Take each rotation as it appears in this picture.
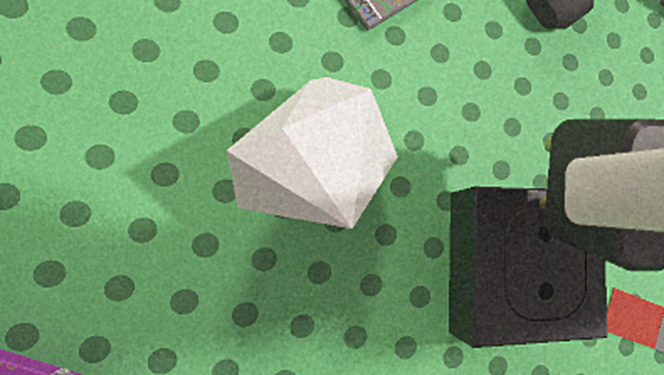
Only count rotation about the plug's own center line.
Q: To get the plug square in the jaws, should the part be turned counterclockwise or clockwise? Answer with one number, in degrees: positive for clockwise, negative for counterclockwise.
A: 1
